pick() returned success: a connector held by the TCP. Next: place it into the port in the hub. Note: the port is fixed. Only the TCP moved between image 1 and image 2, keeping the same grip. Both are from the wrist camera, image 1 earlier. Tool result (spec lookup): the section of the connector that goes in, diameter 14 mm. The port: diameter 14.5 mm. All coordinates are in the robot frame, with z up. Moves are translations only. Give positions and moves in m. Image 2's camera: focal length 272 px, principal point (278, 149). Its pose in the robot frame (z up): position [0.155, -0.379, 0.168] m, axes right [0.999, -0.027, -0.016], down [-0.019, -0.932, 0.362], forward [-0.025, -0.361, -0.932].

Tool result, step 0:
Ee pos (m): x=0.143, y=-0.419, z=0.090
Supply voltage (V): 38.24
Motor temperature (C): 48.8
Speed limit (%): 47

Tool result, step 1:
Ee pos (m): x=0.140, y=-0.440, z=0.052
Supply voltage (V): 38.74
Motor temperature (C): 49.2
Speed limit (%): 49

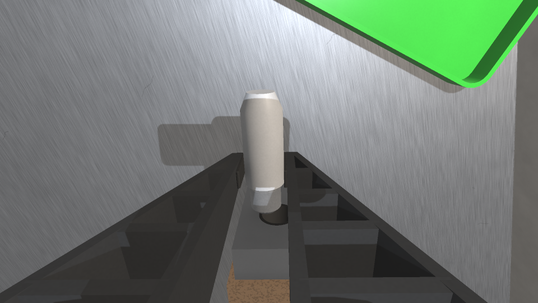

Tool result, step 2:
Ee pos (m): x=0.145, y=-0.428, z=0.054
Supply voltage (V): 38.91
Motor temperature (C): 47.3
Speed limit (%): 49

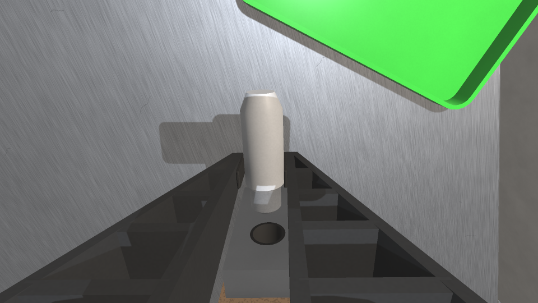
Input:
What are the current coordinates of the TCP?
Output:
x=0.145, y=-0.428, z=0.054
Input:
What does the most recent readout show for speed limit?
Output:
49%
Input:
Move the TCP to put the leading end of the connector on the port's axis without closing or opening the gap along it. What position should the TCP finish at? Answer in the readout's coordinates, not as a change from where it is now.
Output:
x=0.145, y=-0.428, z=0.054
